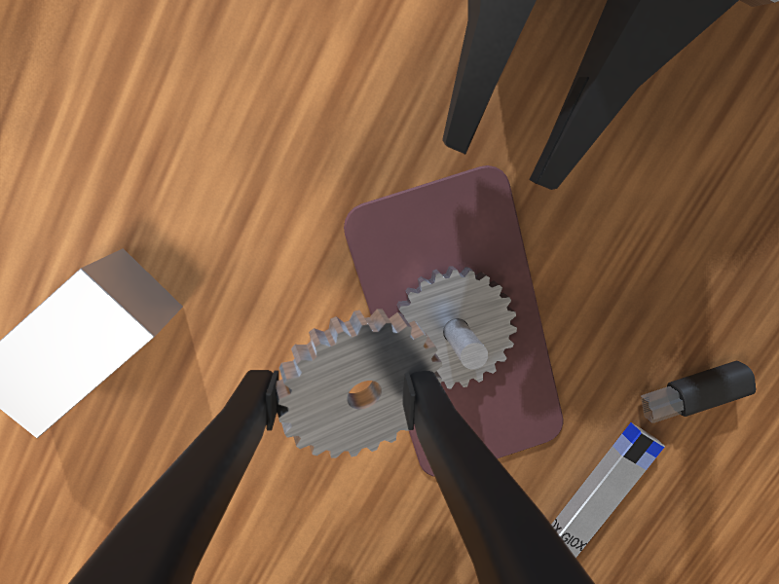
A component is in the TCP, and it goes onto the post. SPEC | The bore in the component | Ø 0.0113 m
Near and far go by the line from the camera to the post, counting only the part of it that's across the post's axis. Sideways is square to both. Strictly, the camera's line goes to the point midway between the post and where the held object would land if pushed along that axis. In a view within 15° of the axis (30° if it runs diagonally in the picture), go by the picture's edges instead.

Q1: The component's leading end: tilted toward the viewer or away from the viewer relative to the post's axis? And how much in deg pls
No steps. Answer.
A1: 21° toward
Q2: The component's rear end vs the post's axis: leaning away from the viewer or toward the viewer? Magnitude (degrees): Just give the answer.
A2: 21° away
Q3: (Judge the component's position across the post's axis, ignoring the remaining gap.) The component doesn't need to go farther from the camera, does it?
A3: Yes, it does.
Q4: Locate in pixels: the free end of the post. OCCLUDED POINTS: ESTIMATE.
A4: (474, 356)
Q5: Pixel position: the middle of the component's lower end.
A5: (357, 379)
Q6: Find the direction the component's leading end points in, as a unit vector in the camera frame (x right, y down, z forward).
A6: [-0.36, -0.50, 0.79]
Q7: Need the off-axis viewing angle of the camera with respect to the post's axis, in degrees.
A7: 27
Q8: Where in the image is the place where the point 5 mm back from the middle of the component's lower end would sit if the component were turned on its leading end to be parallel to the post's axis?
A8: (357, 386)
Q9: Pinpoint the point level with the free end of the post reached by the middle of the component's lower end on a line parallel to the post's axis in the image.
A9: (353, 353)
